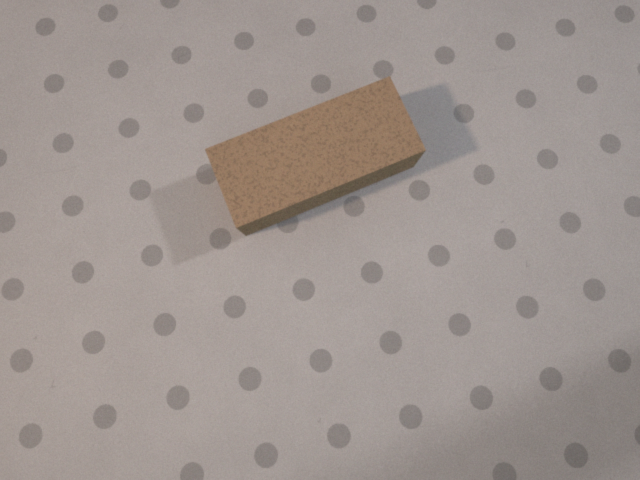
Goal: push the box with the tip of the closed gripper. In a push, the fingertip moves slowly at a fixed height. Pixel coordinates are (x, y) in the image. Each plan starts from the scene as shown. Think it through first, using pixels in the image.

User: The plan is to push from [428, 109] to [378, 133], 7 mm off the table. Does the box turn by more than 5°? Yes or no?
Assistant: Center of mass: [315, 158]
The line of the push goes through the center of mass.
That leaves almost no lever to turn it.
Answer: No

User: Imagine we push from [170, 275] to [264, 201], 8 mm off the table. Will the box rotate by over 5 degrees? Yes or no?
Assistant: Center of mass: [315, 158]
The line of the push goes through the center of mass.
That leaves almost no lever to turn it.
Answer: No
